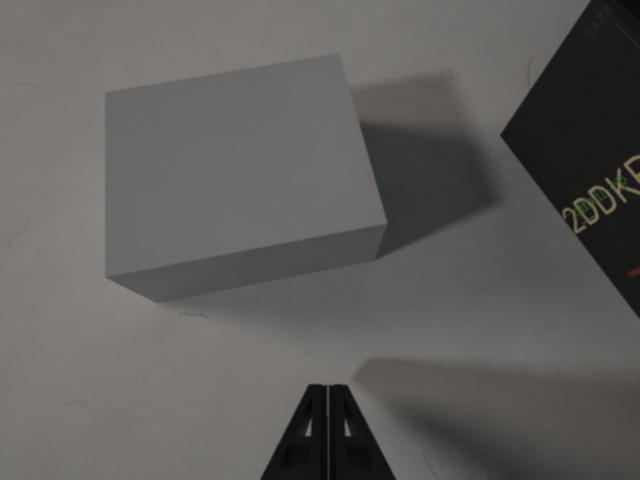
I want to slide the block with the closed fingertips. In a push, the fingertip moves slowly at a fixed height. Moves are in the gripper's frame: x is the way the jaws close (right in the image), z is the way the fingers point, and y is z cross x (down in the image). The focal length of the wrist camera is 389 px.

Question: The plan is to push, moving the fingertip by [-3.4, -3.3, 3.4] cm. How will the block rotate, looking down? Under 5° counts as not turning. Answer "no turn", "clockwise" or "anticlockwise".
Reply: clockwise

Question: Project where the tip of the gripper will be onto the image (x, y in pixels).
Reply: [229, 241]

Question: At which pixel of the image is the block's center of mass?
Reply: [246, 180]
